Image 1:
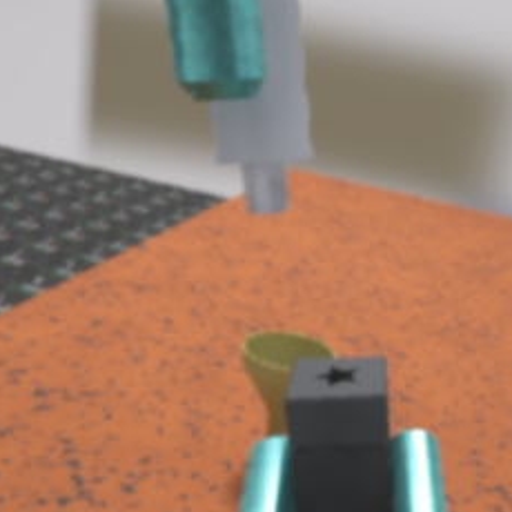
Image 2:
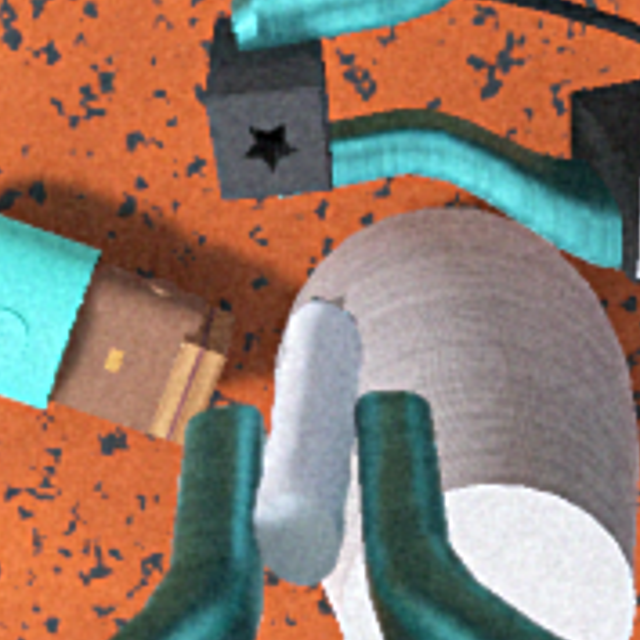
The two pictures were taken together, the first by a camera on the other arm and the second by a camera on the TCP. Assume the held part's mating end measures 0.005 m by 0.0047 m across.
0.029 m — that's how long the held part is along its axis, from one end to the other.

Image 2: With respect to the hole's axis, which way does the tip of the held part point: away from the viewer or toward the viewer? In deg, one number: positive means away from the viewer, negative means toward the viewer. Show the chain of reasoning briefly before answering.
If it were straight, the held part would be seen about 36° from end-on
It's seen about 38° from end-on
Its back end leans 38 - 36 = 2° away from the viewer, so its tip points toward the viewer
Answer: -2
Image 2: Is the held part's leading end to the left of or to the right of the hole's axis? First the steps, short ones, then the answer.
Tip at [330, 312], hole at [270, 146]
Gap along the axis ≈ 23.4 mm
Pushed straight in, it lands at [325, 188]
Its miss has a component of 54.6 px to the right
Scale that way ≈ 9.08 px/mm
Offset = 54.6 / 9.08 = 6.0 mm
Answer: right
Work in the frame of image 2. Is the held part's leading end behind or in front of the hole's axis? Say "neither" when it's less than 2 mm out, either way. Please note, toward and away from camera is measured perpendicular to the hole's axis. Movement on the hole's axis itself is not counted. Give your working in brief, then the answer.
Image 2: tip at [330, 312], hole at [270, 146]
Image 1: tip at [269, 212], hole at [338, 375]
Let g be the gap along the axis, d the offset away from image 2's camera, and s the offset to the right in image 2
s ≈ 6.0 mm
In image 2 it looks 15.5 mm out along the axis: 0.48 g + 0.88 d - 0.04 s = 15.5
In image 1 it looks 19.1 mm out along the axis: 0.91 g + 0.08 d - 0.42 s = 19.1
Solving: g = 23.3 mm, d = 5.2 mm
Answer: behind
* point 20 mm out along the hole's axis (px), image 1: [326, 227]
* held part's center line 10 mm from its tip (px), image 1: [260, 120]
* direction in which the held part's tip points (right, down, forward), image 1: [0.06, 0.96, 0.28]
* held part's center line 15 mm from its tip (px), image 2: [315, 418]
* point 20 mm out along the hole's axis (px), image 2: [267, 246]
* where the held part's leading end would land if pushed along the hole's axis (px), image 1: [289, 396]
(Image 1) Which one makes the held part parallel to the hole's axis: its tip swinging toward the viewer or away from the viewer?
away
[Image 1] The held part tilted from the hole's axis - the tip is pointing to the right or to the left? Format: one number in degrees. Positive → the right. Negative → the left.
0
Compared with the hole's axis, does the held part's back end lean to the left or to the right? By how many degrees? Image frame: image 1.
0°
